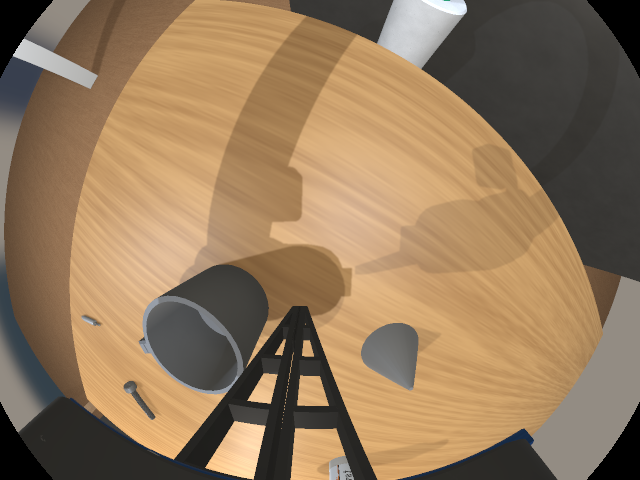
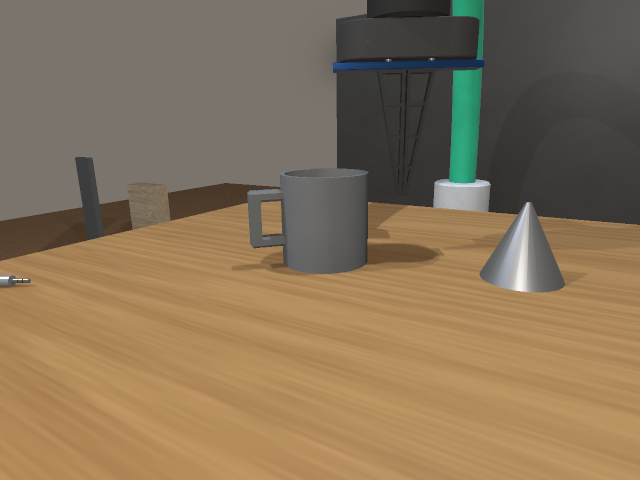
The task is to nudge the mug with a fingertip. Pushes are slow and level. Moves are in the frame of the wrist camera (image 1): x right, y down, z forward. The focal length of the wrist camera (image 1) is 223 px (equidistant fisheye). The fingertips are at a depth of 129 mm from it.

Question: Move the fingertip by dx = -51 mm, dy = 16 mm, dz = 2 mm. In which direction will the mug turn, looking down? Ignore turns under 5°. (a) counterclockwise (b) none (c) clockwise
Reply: b
